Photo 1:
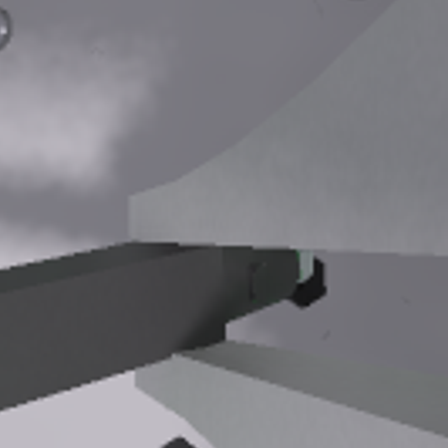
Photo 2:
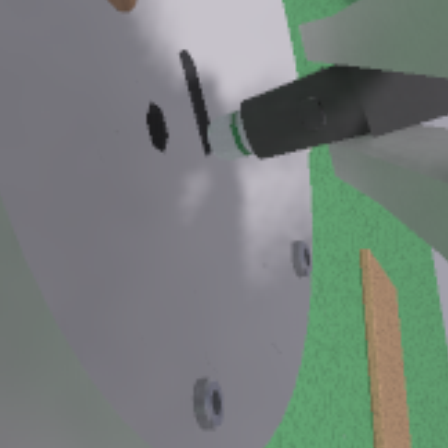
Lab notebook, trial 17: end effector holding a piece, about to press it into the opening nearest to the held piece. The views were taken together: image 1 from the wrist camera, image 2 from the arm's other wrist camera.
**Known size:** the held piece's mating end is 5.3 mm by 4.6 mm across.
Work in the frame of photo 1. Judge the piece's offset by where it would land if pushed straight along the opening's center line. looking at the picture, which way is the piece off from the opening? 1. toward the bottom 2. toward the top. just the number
2
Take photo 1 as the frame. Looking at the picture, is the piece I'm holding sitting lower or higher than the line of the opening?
higher
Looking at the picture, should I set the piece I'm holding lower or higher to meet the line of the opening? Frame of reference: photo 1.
lower
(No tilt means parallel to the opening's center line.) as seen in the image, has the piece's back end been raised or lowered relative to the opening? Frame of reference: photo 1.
it's been lowered.
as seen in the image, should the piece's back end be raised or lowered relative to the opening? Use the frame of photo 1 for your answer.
it should be raised.
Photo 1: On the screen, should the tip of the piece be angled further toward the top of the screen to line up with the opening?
No
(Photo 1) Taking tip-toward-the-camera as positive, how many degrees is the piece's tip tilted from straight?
3 degrees
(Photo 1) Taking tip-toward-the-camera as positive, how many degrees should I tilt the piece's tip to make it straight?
-3 degrees
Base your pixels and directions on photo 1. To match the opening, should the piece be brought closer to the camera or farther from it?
Farther
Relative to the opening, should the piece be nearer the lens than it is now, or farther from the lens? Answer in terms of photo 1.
Farther
